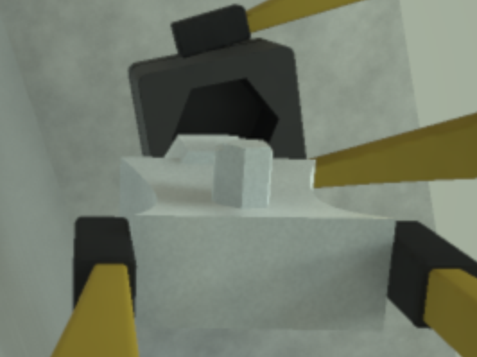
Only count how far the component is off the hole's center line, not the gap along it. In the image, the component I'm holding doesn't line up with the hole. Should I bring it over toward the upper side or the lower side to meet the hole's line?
upper
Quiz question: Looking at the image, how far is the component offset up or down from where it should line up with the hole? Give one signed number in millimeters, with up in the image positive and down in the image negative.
-9.2 mm
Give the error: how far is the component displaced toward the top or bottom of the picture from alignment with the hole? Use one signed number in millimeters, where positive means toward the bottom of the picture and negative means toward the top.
+9.2 mm
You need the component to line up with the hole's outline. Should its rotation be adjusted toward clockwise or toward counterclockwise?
It should be adjusted toward counterclockwise.
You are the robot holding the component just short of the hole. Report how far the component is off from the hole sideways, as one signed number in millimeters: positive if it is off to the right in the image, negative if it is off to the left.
-10.5 mm
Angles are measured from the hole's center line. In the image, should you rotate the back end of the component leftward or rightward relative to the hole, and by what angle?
Rightward, 4°
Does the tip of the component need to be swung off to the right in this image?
No.
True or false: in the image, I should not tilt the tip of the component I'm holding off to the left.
False
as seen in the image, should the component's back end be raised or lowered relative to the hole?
it should be lowered.
